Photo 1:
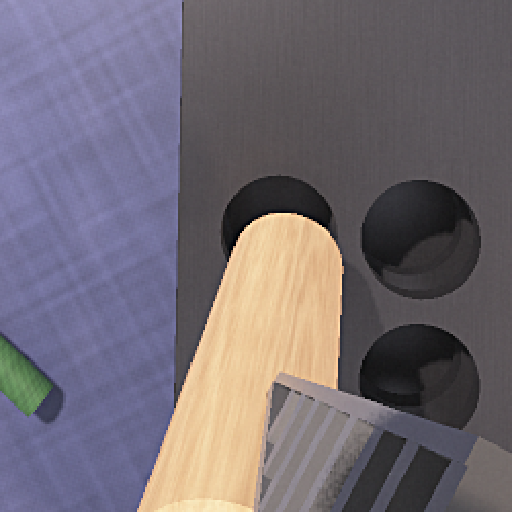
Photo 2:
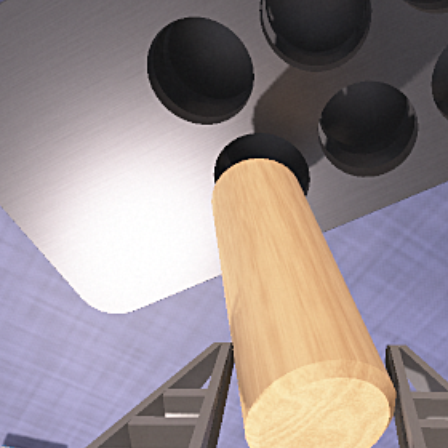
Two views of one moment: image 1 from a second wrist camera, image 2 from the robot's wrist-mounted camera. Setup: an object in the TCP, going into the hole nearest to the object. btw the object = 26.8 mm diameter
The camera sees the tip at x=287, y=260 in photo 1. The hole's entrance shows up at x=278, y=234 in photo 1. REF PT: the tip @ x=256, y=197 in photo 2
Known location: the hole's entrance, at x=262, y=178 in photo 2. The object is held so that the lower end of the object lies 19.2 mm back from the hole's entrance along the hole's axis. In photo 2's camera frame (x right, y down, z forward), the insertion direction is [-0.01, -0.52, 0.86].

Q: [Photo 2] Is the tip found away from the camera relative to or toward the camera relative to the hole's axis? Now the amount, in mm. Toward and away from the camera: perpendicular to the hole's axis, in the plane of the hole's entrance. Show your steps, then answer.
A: Photo 2: tip at x=256, y=197, hole at x=262, y=178
Photo 1: tip at x=287, y=260, hole at x=278, y=234
Let g be the gap along the axis, d the offset away from photo 2's camera, and s the offset to the right in photo 2
s ≈ -0.5 mm
In photo 2 it looks 5.9 mm out along the axis: 0.43 g + 0.9 d = 5.9
In photo 1 it looks 6.1 mm out along the axis: 0.26 g - 0.61 d + 0.75 s = 6.1
Solving: g = 19.0 mm, d = -2.5 mm
Answer: 2.5 mm toward
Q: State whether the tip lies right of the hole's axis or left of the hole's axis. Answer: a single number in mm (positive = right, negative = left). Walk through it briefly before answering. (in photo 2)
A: Tip at x=256, y=197, hole at x=262, y=178
Gap along the axis ≈ 19.2 mm
Pushed straight in, it lands at x=262, y=171
Its miss has a component of 1.6 px left
Scale that way ≈ 3.05 px/mm
Offset = 1.6 / 3.05 = 0.5 mm
Answer: -0.5
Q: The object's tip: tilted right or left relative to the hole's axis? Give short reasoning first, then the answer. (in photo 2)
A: Tip at x=256, y=197
50 mm back along its center line: x=286, y=296
If it were straight, that would be at x=234, y=299
The difference has a component of 50.3 px right
At about 4.5 px/mm, that's 50.3 / 4.5 = 11.2 mm
Its rear end leans asin(11.2 / 50) = 13° that way, so its tip points left
Answer: Left
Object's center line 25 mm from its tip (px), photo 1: x=275, y=319
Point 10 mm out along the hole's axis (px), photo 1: x=278, y=244
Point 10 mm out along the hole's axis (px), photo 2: x=259, y=192
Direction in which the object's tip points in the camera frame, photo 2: [-0.24, -0.51, 0.83]
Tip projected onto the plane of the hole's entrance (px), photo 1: x=287, y=239
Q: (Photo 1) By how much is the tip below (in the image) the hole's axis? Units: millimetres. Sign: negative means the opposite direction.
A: 1.3
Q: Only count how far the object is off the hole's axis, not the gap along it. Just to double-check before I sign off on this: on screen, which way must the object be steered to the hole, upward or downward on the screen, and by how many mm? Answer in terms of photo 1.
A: Upward, 1.3 mm
